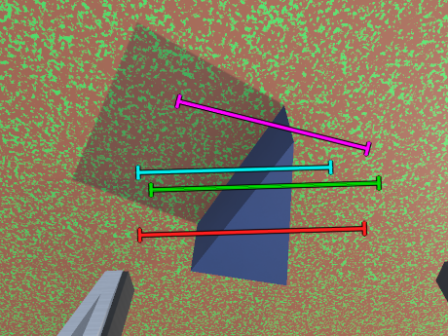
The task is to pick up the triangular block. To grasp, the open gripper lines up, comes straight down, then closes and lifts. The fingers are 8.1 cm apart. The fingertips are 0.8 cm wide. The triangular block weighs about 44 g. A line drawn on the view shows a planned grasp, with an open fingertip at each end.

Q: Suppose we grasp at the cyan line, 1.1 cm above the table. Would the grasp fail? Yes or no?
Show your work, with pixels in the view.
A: Open fingertips: [138, 172] and [330, 167]
Way in: clear.
The fingers overlap it by 1.9 cm from their tips.
Width at the pads: 1.6 cm
Once gripped, the pads press on it about 15° from head-on.
Weight: about 44 g
Center of mass: [253, 217], 2.4 cm horizontally from the middle of where it's gripped
The pads can hold that.
Answer: No
